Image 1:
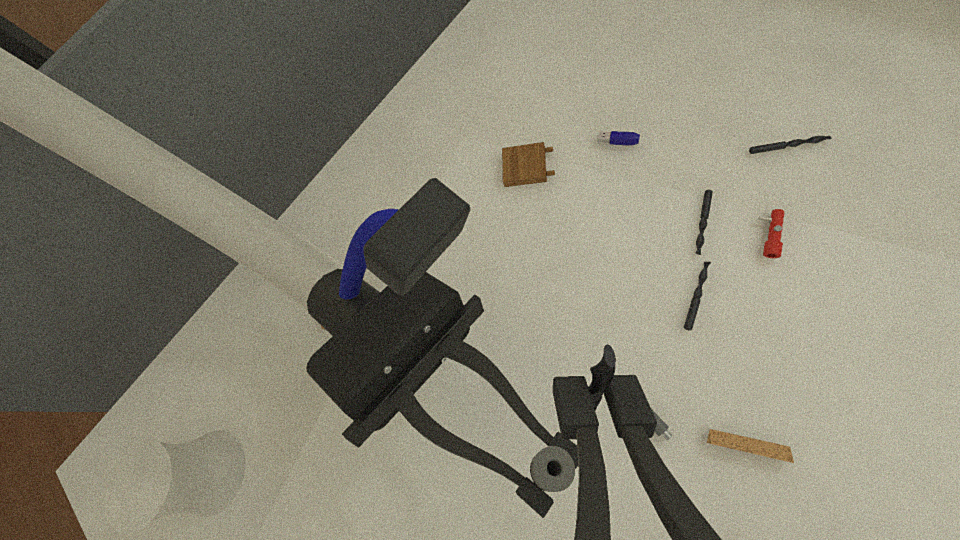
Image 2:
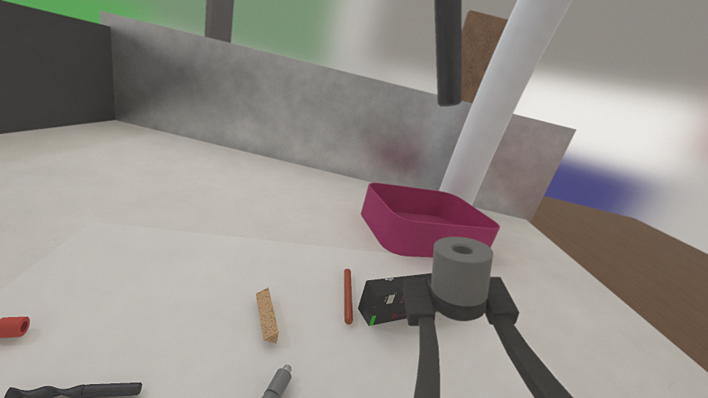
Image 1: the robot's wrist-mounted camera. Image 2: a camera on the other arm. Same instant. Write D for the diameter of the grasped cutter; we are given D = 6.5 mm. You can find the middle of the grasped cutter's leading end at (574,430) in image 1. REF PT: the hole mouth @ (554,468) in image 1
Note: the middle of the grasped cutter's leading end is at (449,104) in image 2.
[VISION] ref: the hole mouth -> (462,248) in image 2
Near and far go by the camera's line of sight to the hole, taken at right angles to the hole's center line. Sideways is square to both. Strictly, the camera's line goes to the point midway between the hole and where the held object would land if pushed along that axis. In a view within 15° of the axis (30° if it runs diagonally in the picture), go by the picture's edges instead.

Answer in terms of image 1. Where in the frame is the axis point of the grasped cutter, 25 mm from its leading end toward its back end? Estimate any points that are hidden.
(585,406)

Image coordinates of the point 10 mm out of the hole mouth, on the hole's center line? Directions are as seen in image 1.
(557,467)

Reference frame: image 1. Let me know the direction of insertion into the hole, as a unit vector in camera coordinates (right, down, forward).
[0.05, 0.48, 0.87]

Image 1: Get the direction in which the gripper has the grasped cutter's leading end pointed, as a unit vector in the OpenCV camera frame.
[0.05, 0.62, 0.78]

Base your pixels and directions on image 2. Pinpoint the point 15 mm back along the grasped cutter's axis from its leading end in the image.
(448,46)

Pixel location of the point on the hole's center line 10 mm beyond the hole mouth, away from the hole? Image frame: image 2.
(465,221)

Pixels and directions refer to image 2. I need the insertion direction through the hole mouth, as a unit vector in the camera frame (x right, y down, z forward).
[0.02, 0.95, 0.30]

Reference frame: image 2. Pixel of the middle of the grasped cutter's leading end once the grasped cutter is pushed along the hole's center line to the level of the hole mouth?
(437,255)

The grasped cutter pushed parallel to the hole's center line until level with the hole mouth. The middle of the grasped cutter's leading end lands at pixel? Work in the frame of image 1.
(557,443)

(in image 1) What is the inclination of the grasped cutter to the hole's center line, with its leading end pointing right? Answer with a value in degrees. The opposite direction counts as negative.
0

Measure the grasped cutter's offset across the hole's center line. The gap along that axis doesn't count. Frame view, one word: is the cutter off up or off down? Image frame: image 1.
up

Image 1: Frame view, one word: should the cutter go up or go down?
down

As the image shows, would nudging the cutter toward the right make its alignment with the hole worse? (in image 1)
Yes

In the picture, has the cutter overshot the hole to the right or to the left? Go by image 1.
It has overshot to the right.

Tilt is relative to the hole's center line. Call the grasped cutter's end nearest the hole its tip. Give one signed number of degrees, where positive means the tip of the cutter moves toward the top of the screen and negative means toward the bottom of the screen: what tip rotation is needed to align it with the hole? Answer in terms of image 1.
10

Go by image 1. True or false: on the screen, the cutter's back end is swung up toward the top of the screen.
True

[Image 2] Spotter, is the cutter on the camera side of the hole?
Yes
